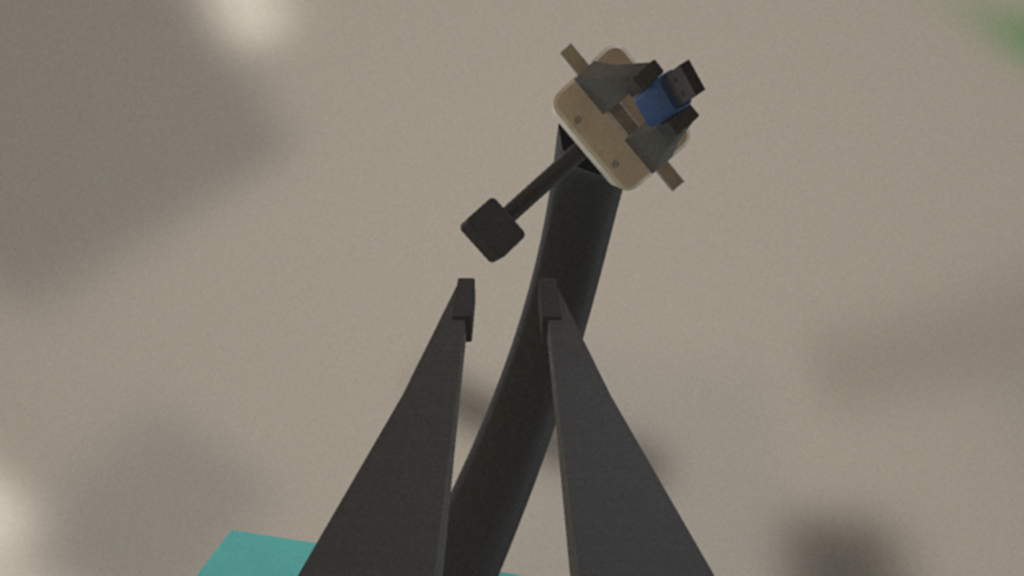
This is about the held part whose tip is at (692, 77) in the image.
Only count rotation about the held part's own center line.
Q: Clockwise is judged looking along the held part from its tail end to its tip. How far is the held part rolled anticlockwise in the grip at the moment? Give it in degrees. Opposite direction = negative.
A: 11
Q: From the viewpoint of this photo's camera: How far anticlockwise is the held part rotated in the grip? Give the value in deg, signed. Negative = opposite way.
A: -11
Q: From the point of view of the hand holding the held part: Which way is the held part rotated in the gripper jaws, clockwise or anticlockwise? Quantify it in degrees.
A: anticlockwise, 11°
